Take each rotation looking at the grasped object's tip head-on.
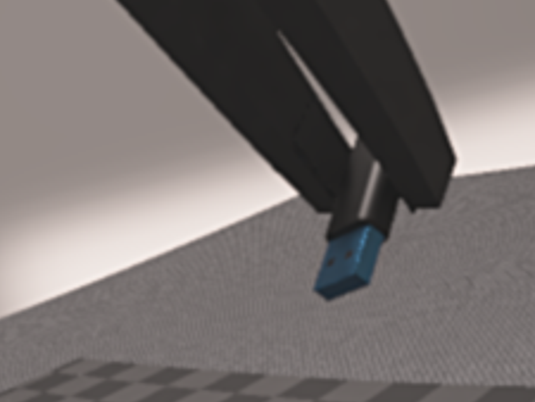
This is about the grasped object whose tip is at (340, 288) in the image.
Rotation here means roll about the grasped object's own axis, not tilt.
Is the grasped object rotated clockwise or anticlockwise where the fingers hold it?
anticlockwise
